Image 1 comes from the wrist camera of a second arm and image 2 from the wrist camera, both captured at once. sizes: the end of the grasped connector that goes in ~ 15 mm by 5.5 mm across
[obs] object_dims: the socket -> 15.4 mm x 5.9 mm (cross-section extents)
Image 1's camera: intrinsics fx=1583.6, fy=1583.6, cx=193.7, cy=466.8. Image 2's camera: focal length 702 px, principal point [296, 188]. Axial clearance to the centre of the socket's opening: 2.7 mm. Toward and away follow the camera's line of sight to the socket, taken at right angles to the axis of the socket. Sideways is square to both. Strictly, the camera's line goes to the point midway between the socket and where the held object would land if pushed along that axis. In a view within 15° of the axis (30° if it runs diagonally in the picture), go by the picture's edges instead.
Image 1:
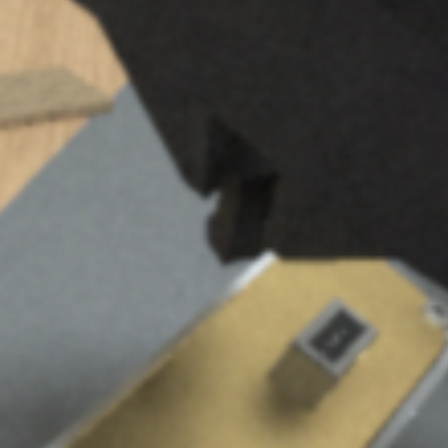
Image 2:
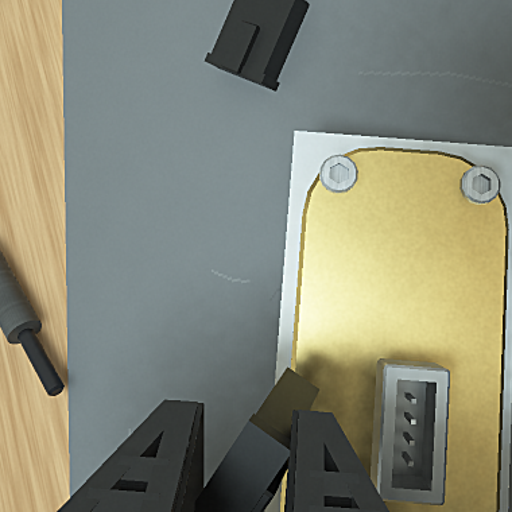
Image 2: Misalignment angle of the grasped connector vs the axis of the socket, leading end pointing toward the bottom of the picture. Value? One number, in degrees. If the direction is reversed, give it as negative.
-14

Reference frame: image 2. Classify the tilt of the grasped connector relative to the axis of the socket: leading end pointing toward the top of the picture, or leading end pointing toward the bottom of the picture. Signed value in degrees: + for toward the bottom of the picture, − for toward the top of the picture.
-14

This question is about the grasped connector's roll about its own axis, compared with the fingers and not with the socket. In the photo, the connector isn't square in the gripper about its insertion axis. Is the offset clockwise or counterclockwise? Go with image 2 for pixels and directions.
Clockwise

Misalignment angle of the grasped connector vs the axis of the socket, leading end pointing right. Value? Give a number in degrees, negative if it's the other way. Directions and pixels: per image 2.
13

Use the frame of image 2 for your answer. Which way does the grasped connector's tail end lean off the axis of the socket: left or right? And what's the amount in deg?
13° left

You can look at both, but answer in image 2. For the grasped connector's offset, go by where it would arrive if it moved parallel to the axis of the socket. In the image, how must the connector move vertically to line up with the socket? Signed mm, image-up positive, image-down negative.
-2.9 mm

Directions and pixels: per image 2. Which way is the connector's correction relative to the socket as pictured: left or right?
Right

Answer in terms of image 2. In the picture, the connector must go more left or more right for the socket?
More right

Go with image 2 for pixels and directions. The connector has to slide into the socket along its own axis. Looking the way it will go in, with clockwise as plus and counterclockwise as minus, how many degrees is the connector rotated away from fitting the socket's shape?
+29°

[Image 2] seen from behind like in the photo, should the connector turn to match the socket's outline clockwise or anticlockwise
anticlockwise

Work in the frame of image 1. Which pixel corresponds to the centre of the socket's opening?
[337, 335]

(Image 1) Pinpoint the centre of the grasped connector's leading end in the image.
[253, 245]

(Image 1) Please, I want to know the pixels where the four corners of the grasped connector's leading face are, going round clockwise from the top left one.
[206, 245], [283, 223], [300, 245], [222, 268]

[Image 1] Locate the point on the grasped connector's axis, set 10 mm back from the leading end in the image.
[264, 201]

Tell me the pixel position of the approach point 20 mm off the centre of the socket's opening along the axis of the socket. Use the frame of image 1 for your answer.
[402, 250]

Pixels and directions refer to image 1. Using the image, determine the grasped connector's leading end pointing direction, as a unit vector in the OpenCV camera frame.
[-0.15, 0.60, 0.79]

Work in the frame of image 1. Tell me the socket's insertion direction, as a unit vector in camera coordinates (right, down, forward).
[-0.45, 0.62, 0.64]

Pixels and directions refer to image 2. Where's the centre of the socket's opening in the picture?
[414, 434]

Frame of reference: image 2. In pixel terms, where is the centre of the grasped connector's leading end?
[277, 417]

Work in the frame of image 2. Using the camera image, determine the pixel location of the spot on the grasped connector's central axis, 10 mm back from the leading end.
[257, 450]

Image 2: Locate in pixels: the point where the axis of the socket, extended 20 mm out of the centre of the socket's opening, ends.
[443, 469]

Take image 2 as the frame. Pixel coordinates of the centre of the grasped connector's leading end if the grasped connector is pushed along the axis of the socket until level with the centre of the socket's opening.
[277, 414]

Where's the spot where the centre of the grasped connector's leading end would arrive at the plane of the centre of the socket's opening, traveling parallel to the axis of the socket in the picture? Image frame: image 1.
[246, 256]
